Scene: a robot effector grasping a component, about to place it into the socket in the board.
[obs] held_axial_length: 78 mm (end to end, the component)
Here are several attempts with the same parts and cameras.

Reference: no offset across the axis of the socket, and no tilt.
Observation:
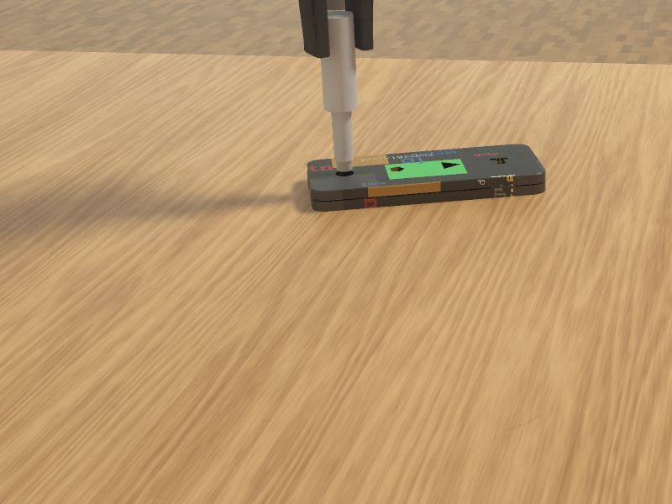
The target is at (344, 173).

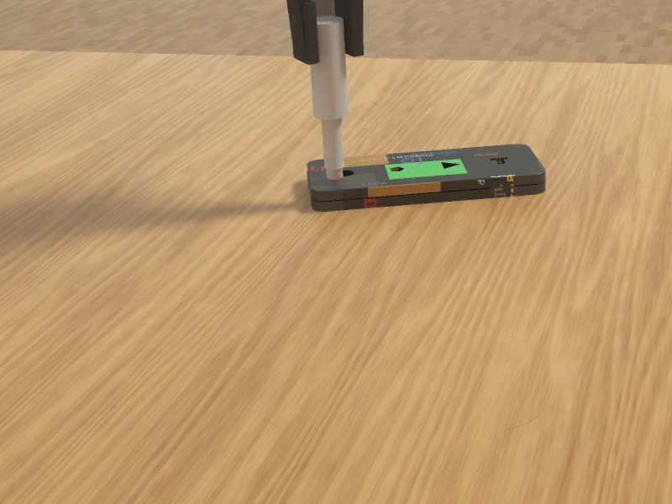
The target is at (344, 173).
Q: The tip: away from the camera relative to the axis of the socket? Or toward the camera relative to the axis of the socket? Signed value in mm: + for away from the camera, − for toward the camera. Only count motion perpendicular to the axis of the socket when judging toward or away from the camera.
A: -11.1

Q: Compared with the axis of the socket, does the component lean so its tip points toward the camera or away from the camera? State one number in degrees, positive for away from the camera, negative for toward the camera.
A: 0

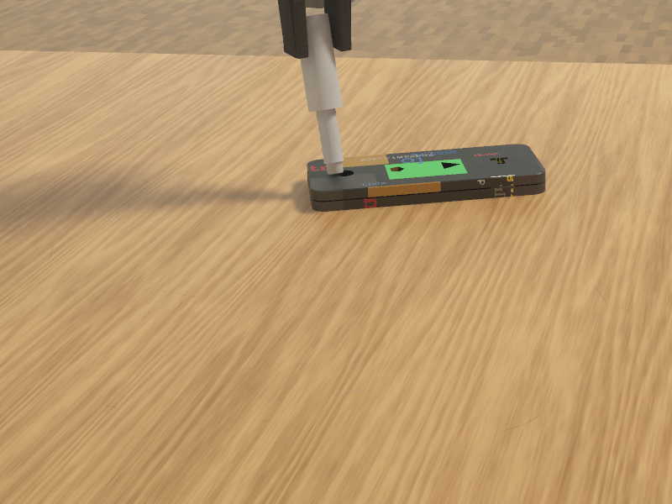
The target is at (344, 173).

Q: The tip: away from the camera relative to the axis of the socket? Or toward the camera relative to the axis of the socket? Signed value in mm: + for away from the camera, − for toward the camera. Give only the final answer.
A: -2.3

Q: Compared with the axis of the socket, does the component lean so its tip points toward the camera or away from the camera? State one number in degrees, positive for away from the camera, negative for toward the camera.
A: -15

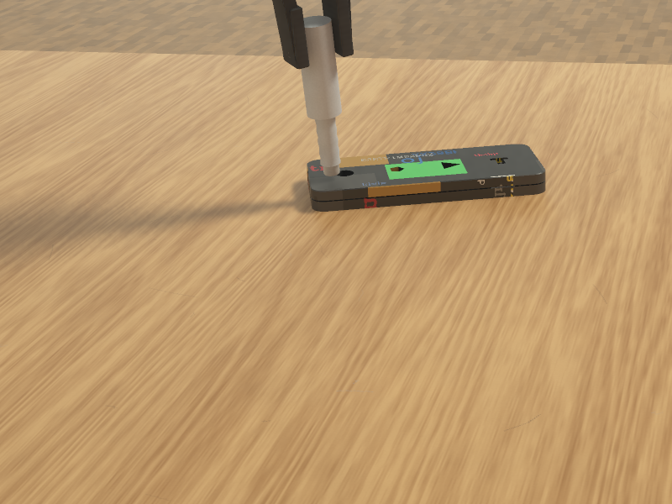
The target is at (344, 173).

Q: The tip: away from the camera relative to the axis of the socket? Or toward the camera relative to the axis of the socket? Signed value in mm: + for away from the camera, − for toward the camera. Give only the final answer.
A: -6.8

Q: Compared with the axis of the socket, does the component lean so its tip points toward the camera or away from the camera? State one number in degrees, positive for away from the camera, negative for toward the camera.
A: 5

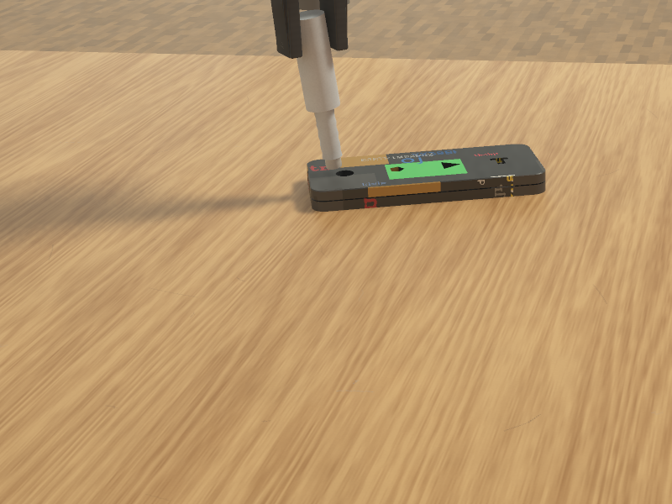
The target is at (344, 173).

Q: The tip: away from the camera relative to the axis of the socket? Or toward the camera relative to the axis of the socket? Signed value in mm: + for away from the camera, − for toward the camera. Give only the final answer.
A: 0.2

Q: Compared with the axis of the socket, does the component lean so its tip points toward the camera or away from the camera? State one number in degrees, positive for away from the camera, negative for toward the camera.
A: 2

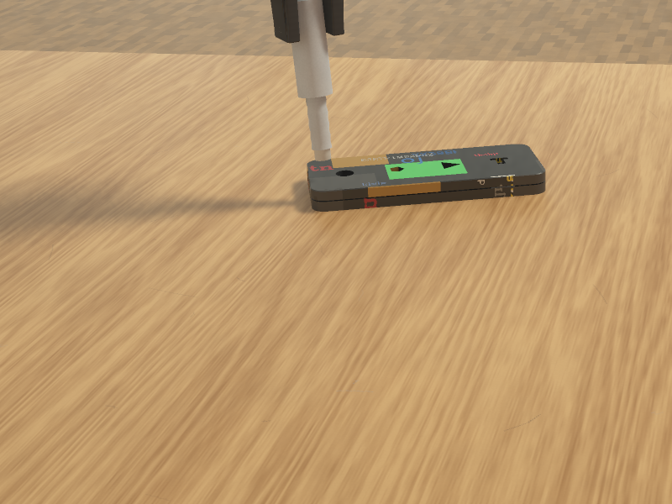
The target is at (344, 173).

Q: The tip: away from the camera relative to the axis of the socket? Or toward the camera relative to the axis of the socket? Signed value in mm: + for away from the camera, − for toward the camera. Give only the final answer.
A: -8.0

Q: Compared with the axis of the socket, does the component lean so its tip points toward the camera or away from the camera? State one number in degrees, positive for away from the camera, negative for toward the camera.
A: -7

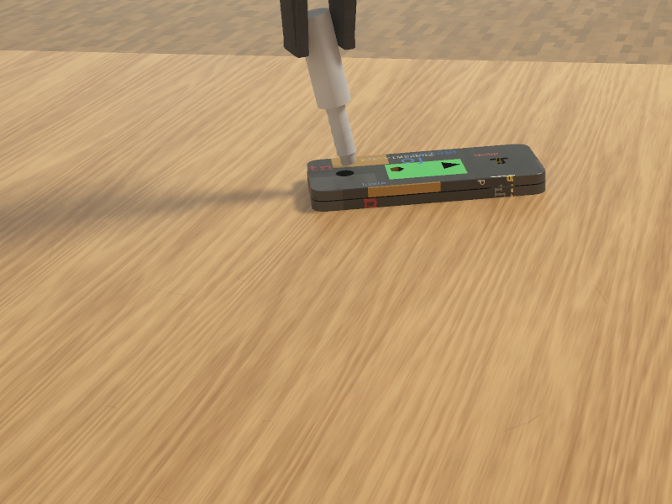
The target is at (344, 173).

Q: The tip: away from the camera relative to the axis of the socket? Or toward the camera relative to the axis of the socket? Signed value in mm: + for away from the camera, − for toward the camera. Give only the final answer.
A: 7.4

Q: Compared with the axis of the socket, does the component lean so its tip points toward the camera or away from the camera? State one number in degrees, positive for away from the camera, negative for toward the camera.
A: 0

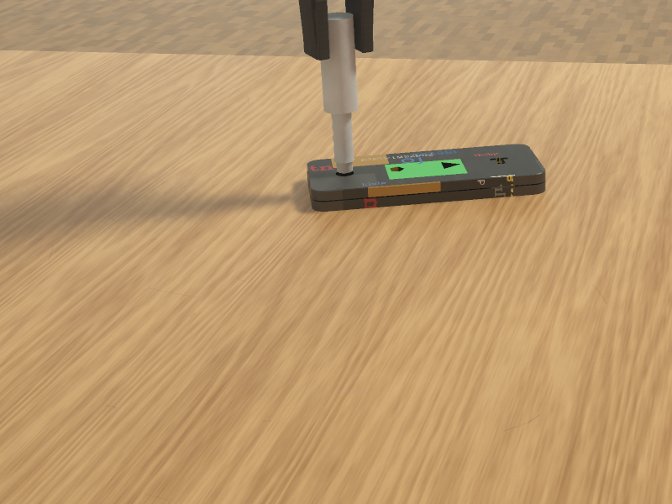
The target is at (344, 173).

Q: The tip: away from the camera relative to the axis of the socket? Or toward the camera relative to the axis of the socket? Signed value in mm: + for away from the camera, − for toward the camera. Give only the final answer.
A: -0.2

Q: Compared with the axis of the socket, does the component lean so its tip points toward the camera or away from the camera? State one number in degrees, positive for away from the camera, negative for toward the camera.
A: 0
